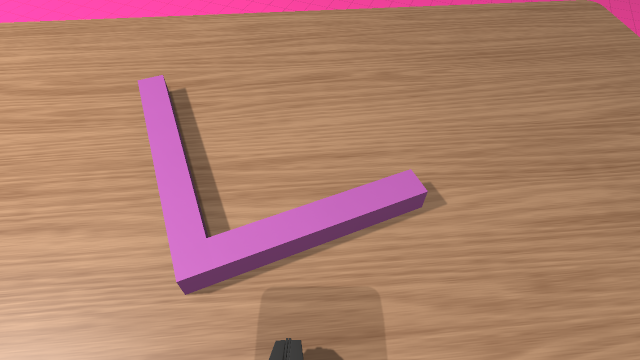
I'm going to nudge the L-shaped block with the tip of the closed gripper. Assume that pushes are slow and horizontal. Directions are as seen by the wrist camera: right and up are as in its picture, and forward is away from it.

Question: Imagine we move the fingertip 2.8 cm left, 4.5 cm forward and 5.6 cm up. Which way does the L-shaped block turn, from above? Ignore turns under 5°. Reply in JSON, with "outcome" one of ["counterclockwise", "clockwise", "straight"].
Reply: {"outcome": "straight"}
